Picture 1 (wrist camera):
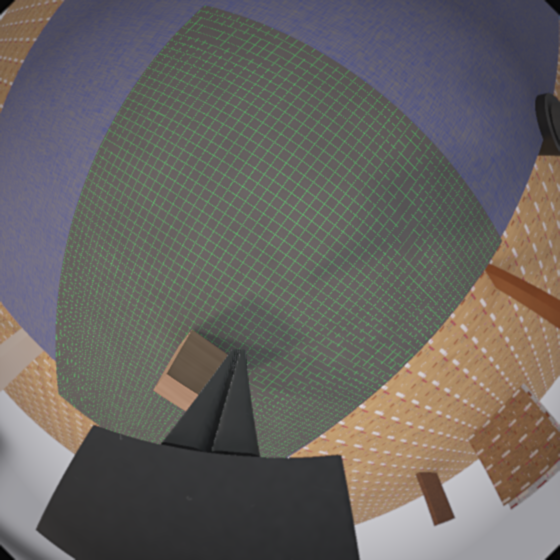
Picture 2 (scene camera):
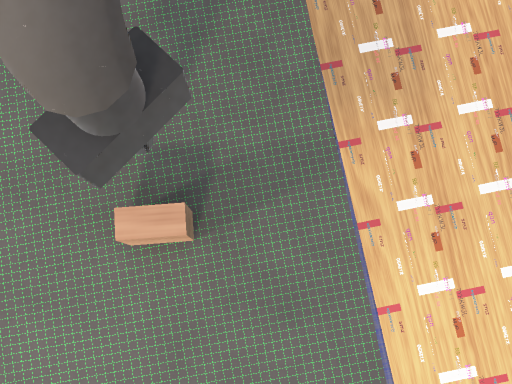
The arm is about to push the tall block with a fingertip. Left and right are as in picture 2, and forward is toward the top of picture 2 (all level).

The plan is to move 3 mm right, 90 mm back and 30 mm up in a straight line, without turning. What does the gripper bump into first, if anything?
Nothing
